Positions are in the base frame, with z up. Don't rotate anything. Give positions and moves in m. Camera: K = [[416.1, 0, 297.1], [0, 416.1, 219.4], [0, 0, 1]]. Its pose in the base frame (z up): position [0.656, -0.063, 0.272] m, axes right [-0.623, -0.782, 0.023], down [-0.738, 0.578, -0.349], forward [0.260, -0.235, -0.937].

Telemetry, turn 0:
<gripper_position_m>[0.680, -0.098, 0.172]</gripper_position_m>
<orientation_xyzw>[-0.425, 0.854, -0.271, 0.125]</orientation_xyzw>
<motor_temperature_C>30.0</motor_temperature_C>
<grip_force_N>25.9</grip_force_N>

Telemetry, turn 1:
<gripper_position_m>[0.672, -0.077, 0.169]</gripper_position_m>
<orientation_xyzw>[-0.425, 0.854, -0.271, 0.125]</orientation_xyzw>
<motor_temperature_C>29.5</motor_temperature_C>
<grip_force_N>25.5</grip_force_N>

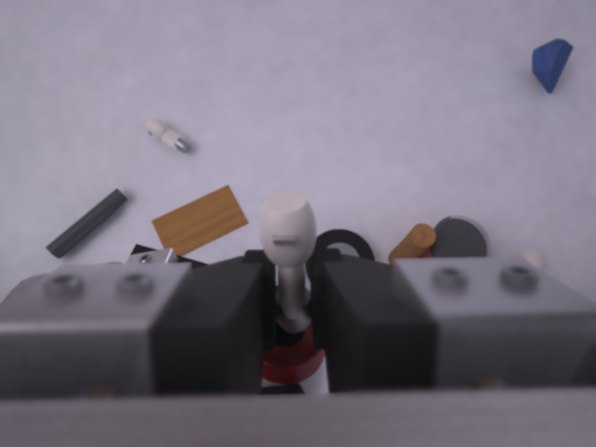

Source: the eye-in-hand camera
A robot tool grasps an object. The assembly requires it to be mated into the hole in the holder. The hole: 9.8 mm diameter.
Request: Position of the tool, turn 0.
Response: [0.680, -0.098, 0.172]

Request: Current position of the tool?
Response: [0.672, -0.077, 0.169]
